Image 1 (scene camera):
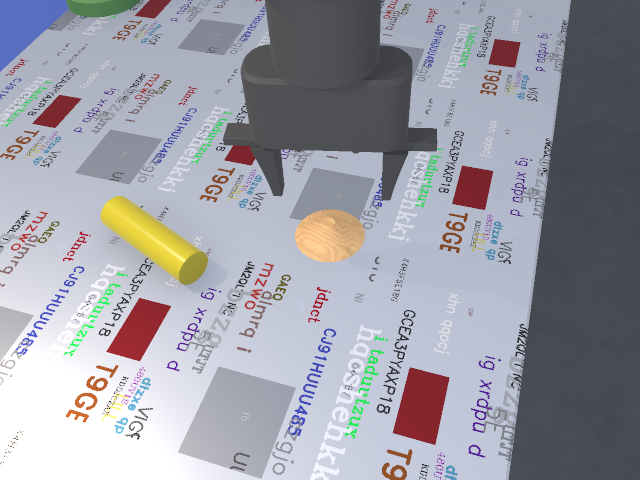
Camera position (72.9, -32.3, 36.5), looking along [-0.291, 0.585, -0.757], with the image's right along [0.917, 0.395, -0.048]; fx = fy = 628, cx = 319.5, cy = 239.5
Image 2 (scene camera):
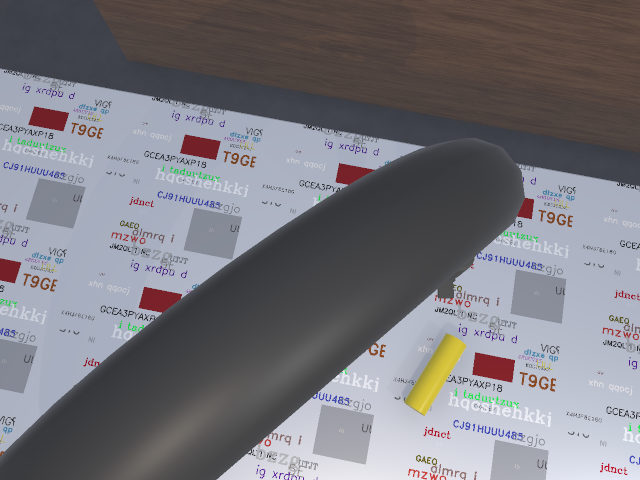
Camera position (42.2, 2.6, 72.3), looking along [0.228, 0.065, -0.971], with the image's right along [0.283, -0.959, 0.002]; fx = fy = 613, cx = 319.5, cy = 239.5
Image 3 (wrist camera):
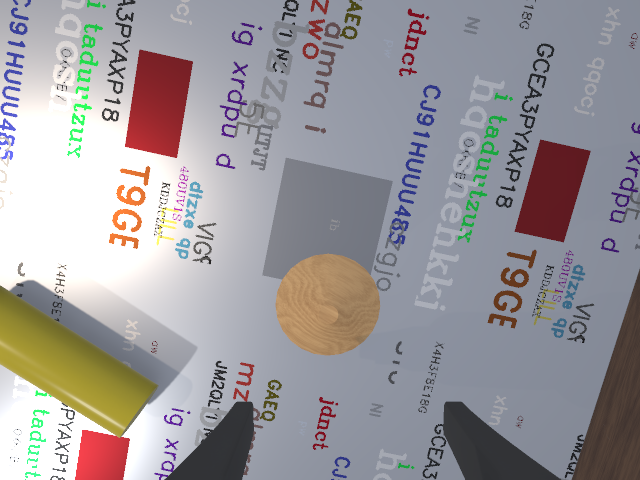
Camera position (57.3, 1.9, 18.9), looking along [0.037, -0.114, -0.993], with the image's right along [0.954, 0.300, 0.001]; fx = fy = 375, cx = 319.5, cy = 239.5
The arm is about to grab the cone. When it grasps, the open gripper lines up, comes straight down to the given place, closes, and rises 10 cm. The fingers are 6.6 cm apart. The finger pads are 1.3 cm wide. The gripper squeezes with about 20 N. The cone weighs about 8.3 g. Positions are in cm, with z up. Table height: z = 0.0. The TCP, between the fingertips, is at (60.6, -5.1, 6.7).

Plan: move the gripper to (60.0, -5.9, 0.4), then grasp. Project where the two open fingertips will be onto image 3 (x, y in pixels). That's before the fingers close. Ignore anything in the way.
(260, 356) and (388, 355)

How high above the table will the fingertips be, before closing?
0.4 cm

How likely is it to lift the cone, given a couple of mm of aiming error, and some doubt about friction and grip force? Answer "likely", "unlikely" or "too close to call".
unlikely

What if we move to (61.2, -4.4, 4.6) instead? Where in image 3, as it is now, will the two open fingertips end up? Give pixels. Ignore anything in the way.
(282, 375) and (446, 374)

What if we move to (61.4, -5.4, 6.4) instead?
(274, 425) and (459, 425)

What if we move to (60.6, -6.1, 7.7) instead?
(239, 462) and (444, 462)

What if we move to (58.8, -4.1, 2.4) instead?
(239, 330) and (384, 330)
